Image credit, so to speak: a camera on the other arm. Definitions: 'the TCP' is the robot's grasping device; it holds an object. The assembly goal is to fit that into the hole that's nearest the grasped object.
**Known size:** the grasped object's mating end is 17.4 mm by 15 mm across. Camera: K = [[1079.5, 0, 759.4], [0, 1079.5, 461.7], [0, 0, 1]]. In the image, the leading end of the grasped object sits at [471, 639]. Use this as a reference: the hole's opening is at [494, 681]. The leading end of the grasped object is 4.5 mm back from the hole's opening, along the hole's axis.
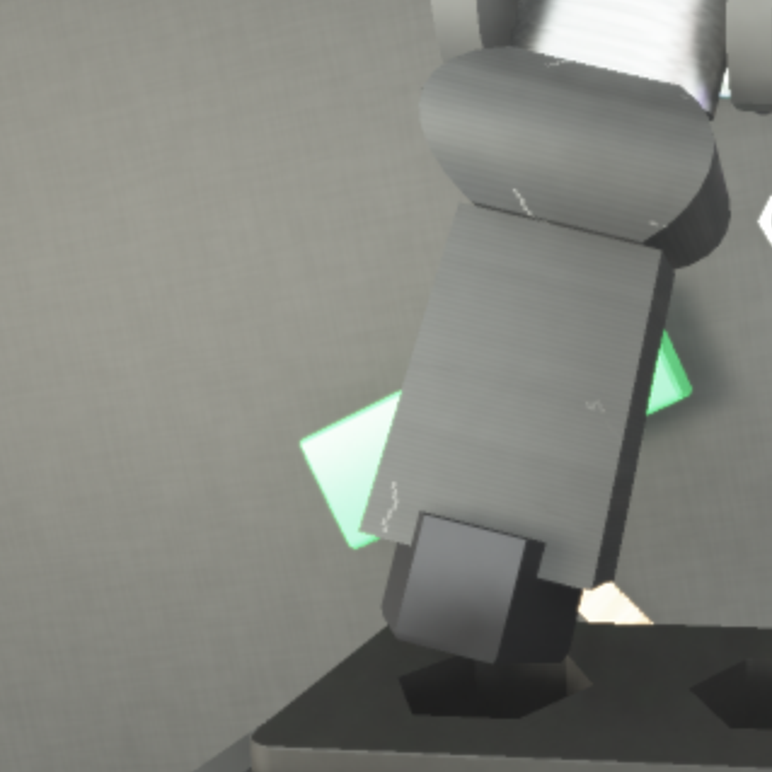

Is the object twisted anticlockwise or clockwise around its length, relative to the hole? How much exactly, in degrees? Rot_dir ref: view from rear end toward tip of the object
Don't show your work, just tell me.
1° anticlockwise

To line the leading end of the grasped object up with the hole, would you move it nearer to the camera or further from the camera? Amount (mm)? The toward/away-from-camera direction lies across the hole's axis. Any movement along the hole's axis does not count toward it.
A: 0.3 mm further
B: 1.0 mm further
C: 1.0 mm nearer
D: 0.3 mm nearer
B

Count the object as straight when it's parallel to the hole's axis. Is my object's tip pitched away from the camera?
No.

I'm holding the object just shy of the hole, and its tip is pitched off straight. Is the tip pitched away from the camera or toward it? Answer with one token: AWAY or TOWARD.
TOWARD

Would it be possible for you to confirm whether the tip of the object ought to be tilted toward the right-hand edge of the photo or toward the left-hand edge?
It ought to be tilted toward the right-hand edge.

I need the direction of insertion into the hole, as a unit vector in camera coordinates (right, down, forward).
[-0.01, 0.98, 0.19]

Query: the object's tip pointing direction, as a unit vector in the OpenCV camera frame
[-0.24, 0.97, -0.02]

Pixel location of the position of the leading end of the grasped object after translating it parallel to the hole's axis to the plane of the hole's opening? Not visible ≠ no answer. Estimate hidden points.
[473, 687]
